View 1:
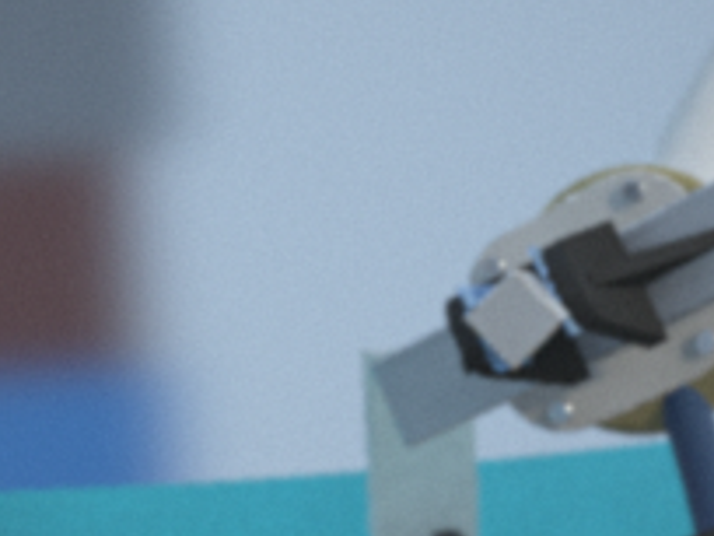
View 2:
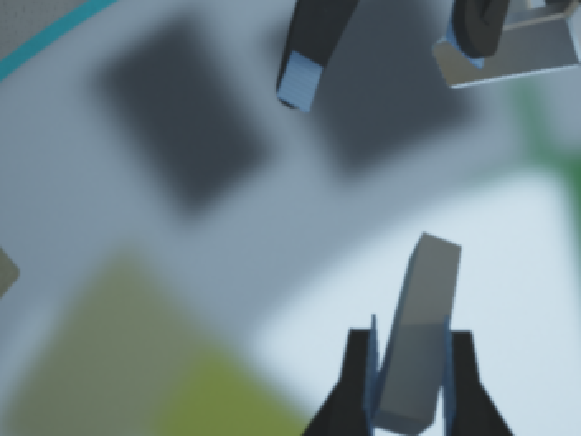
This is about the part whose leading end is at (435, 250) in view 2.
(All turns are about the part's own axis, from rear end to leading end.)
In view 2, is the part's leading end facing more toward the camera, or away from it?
away
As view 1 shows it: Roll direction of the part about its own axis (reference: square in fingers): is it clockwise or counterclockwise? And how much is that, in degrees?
18 degrees counterclockwise
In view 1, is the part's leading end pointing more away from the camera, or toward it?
toward
